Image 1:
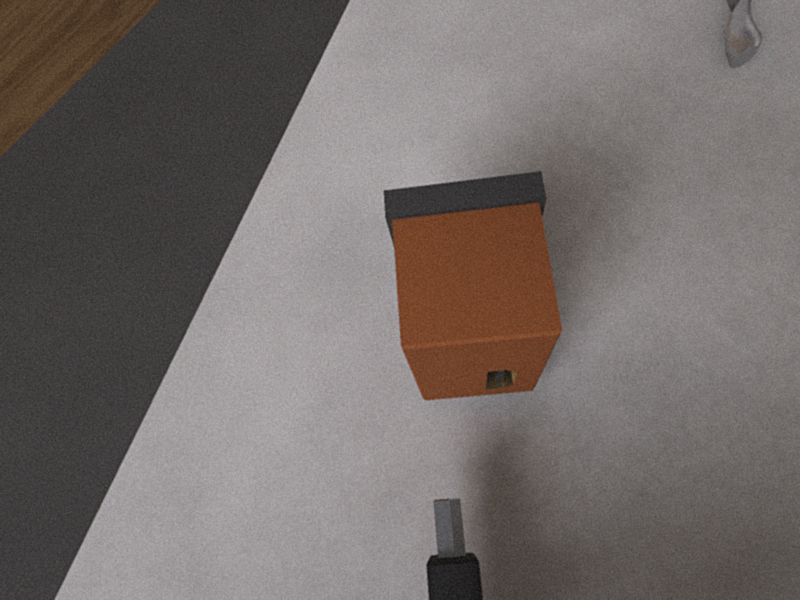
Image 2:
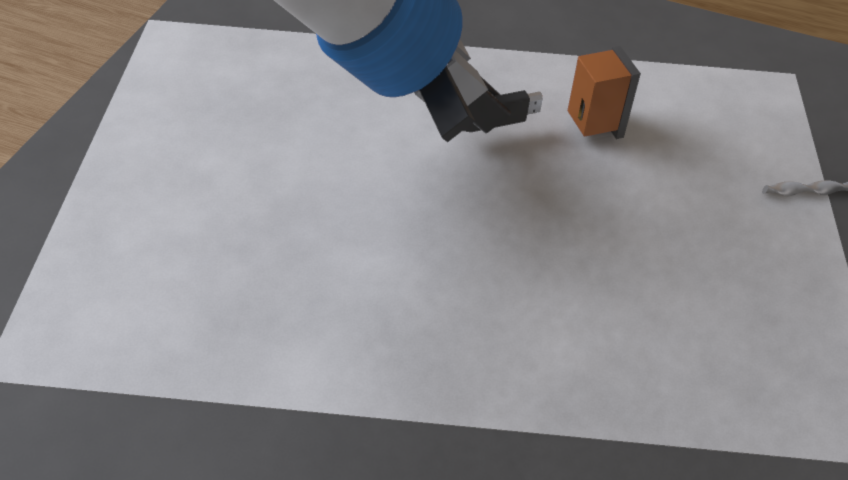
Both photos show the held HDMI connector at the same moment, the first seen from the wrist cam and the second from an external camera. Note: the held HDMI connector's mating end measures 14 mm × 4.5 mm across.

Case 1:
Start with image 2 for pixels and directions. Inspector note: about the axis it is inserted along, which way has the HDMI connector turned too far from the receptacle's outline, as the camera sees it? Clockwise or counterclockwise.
clockwise

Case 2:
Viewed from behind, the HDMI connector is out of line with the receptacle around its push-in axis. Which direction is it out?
Clockwise

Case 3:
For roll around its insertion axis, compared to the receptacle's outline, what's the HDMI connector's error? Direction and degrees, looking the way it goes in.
Clockwise 2.3°

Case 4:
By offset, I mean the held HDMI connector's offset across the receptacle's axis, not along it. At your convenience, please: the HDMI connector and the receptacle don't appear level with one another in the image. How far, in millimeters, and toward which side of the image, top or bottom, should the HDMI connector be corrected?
Toward the bottom, 9 mm

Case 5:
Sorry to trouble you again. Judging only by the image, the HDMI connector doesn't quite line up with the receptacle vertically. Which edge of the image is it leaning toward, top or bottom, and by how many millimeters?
Top, 9 mm

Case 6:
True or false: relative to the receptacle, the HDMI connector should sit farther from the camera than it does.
False

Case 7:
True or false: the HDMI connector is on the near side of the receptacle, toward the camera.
False
